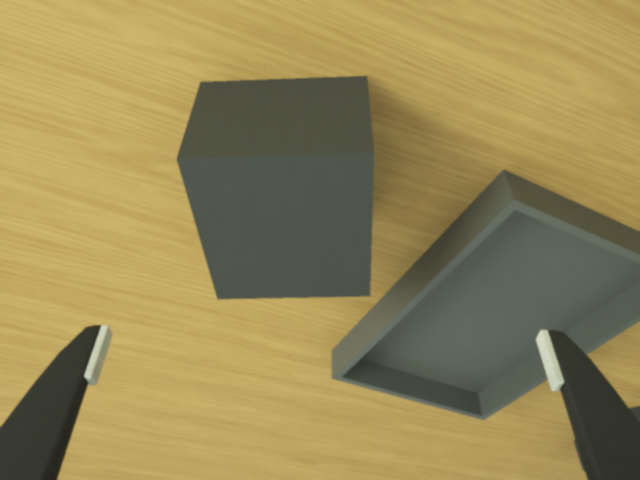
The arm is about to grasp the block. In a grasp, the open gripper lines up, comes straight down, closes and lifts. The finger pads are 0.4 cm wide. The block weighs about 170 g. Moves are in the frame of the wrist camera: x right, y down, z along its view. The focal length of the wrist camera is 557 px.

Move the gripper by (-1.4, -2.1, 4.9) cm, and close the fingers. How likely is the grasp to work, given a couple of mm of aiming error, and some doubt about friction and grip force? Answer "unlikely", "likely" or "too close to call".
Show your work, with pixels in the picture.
Open fingertips: (124, 245) and (441, 248)
Their height above the table: 5.1 cm
Way in: clear.
Between the pads: nothing. They close 0.6 cm short of it.
Answer: unlikely
